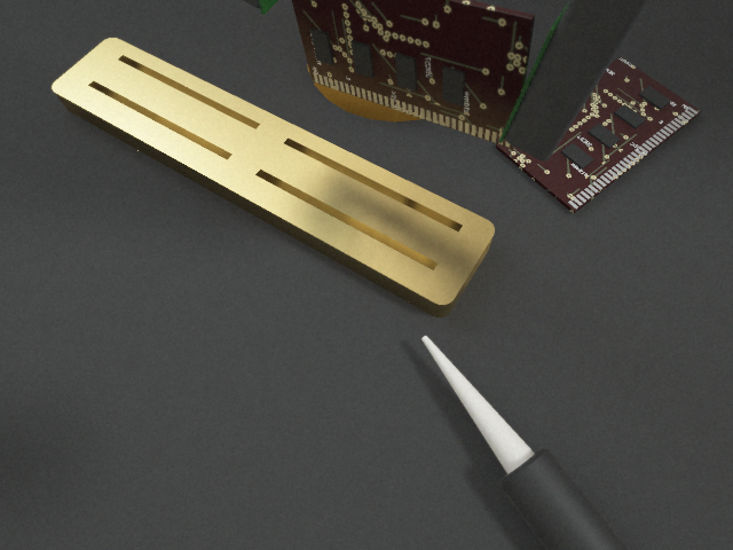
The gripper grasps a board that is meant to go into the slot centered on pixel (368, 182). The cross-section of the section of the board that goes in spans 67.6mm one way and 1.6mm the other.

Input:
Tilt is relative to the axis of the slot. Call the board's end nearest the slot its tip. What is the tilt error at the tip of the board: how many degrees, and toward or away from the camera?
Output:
6° toward the camera
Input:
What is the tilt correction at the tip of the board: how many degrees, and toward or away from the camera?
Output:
6° away from the camera
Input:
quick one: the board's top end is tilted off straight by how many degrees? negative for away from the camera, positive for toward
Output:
-6°
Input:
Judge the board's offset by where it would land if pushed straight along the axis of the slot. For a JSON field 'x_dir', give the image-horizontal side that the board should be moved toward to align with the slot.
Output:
left
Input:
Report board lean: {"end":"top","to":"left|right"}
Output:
{"end":"top","to":"left"}
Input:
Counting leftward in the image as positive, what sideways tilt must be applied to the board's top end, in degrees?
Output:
-5°
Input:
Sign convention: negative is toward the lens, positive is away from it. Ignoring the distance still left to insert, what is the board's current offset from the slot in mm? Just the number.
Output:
6
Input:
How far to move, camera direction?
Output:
6 mm toward the camera.
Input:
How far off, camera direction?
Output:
6 mm too far from the camera.
